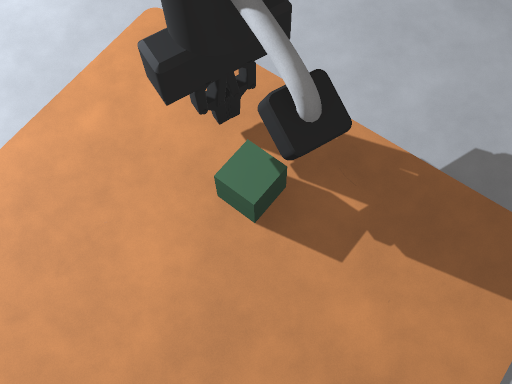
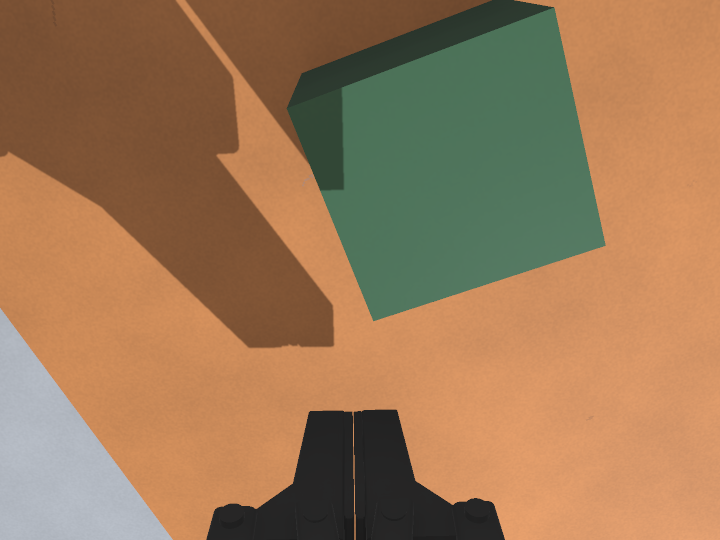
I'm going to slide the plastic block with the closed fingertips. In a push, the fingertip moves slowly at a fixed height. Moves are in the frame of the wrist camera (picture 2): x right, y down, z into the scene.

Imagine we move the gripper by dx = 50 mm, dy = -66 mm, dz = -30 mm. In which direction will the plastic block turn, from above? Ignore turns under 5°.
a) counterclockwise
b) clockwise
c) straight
a
